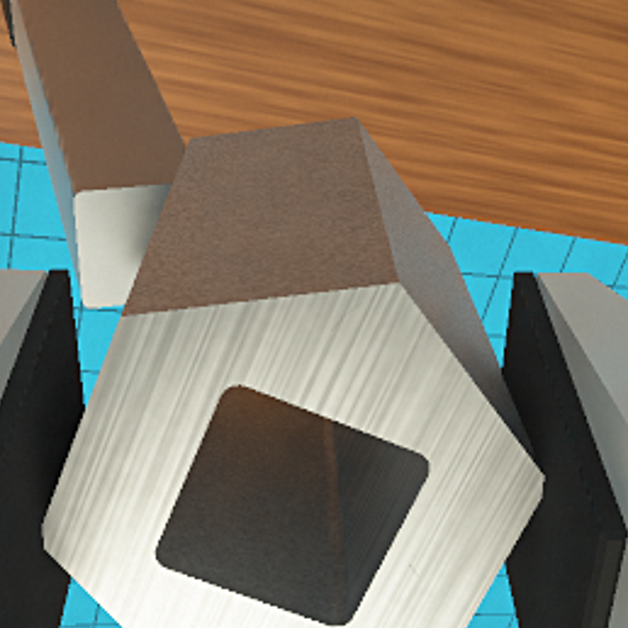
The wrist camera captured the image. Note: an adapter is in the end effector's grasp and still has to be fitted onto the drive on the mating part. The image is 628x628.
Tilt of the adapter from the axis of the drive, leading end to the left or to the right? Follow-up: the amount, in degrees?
Right, 10 deg
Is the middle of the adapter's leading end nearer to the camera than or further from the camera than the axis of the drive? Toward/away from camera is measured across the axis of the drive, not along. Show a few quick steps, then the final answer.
Leading end at [291, 266], drive at [143, 246]
Gap along the axis ≈ 5.5 mm
Pushed straight on, it lands at [276, 239]
Its miss has a component of 48.8 px further from the camera
Scale that way ≈ 8.82 px/mm
Offset = 48.8 / 8.82 = 5.5 mm
Answer: Further
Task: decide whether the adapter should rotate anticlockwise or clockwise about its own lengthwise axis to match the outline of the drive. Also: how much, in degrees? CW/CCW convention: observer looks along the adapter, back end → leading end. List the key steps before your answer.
Across its leading end, its midline runs from [162, 213] to [415, 316]
Matched to the drive, that would run from [153, 265] to [428, 266]
So it's rolled about 22° clockwise
Answer: Anticlockwise, 22 deg
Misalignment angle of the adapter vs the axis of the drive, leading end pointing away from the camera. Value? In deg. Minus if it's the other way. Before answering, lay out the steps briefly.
If it were straight, the adapter would be seen about 34° from end-on
It's seen about 17° from end-on
Its back end leans 34 - 17 = 17° nearer to the camera, so its leading end points further from the camera
Answer: +17
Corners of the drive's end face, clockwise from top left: [72, 192], [206, 180], [207, 295], [83, 309]
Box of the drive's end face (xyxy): [72, 180, 207, 309]
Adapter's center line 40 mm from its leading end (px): [290, 442]
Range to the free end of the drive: 11.9 cm
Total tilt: 20 deg
